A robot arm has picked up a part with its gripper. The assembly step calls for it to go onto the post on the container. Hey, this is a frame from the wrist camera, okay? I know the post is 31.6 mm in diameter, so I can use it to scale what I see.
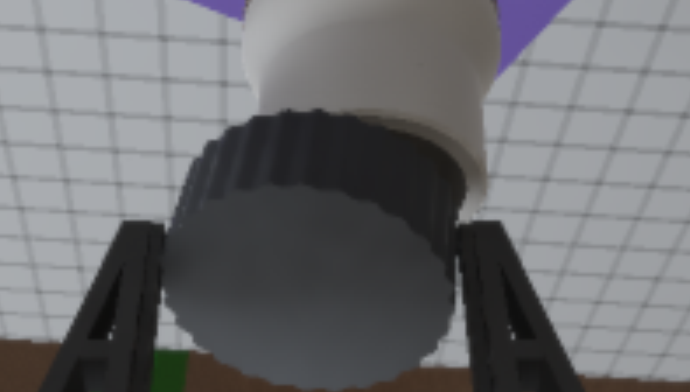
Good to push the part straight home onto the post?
No. Tilt the part's rear end 5.6 degrees to the right and 9.8 degrees further from the camera, pivoting on its leading end. Shift the part 6.6 mm to the right and 1.4 mm nearer to the camera. Then slide it straight on.
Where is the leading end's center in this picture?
x=319, y=218
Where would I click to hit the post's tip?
x=369, y=191
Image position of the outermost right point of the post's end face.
x=483, y=193
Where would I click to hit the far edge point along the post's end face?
x=366, y=255
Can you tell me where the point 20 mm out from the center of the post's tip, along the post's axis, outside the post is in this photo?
x=368, y=319
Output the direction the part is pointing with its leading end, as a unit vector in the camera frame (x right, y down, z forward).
[0.13, -0.64, 0.76]
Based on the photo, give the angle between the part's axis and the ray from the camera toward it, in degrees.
44.1 degrees
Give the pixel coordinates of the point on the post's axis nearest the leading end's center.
x=369, y=213
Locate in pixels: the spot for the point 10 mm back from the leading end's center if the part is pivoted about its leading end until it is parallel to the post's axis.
x=316, y=281
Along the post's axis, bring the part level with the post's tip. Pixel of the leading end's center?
x=320, y=196
